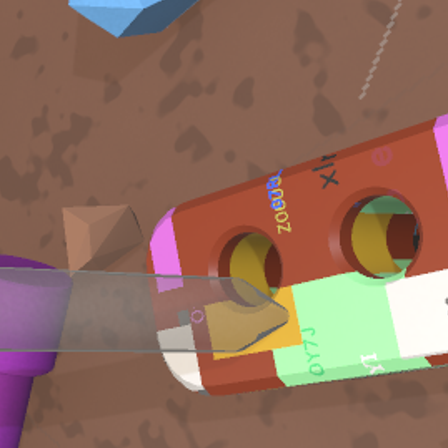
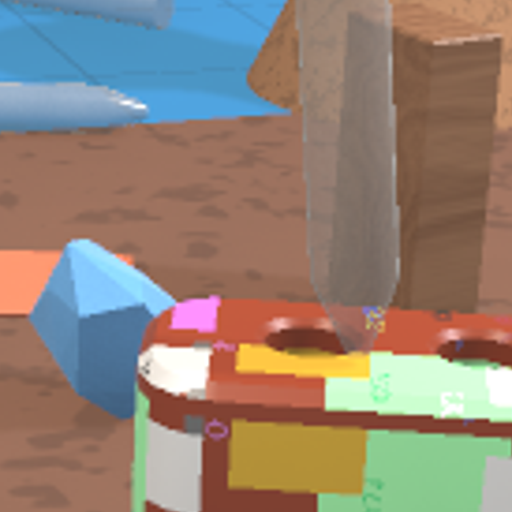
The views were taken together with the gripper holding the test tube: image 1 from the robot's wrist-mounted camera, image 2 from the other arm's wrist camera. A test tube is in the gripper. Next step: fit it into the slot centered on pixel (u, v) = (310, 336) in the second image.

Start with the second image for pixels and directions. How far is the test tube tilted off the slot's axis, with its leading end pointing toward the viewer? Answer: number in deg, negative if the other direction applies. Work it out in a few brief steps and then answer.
If it were straight, the test tube would be seen about 68° from end-on
It's seen about 73° from end-on
Its tail end leans 73 - 68 = 5° away from the viewer, so its leading end points toward the viewer
=> 5
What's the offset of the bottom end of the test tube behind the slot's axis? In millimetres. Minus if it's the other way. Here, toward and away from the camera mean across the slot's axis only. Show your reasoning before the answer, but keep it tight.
The second image: leading end at (358, 354), slot at (310, 336)
The first image: leading end at (282, 316), slot at (244, 269)
Let g be the gap along the axis, d the offset away from the second image's camera, and s the offset to the right in the second image
s ≈ 6.1 mm
In the second image it looks -1.7 mm out along the axis: 0.93 g + 0.37 d = -1.7
In the first image it looks 6.9 mm across the axis (down is positive): -0.99 d - 0.17 s = 6.9
Solving: g = 1.4 mm, d = -8.0 mm
=> -8.0
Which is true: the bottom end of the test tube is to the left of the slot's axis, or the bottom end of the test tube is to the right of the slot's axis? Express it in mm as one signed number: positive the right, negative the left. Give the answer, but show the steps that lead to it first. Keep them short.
Leading end at (358, 354), slot at (310, 336)
Gap along the axis ≈ 1.4 mm
Pushed straight in, it lands at (357, 364)
Its miss has a component of 49.3 px to the right
Scale that way ≈ 8.14 px/mm
Offset = 49.3 / 8.14 = 6.1 mm
=> 6.1
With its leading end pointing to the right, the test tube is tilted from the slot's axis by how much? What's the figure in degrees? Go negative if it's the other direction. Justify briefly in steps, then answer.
Leading end at (358, 354)
30 mm back along its center line: (347, 109)
If it were straight, that would be at (376, 114)
The difference has a component of 29.4 px to the left
At about 8.58 px/mm, that's 29.4 / 8.58 = 3.4 mm
Its tail end leans asin(3.4 / 30) = 7° that way, so its leading end points to the right
=> 7
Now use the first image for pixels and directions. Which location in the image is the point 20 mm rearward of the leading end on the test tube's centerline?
(177, 313)
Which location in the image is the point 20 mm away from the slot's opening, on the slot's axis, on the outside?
(154, 271)
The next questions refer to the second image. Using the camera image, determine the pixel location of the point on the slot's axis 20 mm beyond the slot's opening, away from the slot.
(320, 183)
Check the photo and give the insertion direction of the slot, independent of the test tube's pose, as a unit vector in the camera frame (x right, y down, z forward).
[-0.06, 0.92, 0.38]
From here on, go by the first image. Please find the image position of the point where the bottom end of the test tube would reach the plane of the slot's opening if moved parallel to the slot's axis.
(287, 315)
